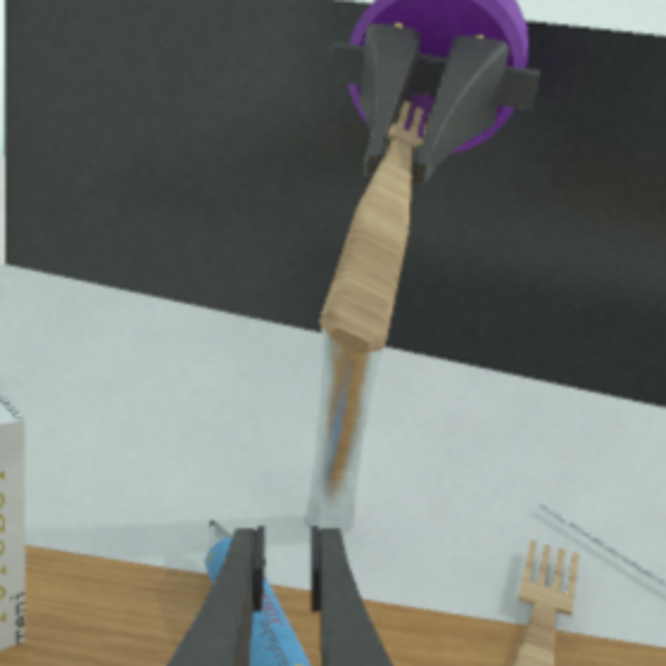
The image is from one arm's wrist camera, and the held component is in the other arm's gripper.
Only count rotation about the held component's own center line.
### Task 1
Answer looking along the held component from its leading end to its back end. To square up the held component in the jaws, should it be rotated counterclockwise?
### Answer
yes
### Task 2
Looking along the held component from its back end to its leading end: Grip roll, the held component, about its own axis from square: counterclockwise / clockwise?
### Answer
counterclockwise
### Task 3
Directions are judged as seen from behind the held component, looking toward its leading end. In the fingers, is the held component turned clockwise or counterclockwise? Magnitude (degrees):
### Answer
counterclockwise, 20 degrees
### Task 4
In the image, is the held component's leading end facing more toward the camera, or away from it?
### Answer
toward
